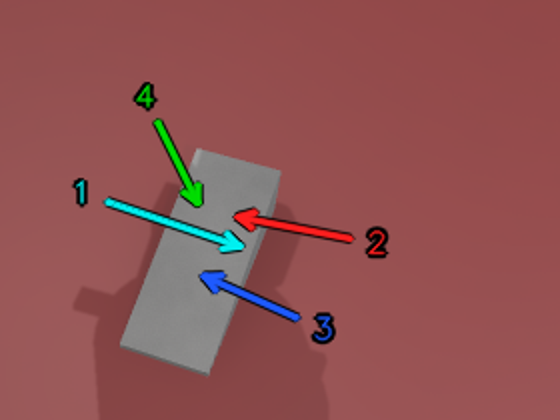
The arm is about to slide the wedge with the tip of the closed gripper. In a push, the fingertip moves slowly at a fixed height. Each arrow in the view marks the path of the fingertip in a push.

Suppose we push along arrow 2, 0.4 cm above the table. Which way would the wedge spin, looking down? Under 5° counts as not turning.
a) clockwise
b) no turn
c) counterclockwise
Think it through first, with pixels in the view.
The push goes from (350, 238) to (237, 217).
In the view, it goes mostly left.
The center of mass is at (211, 241). Projected to the push's height, it's at (211, 248).
The push's line passes above the center of mass.
Pushing left, above the center of mass, turns it counterclockwise.
Answer: c
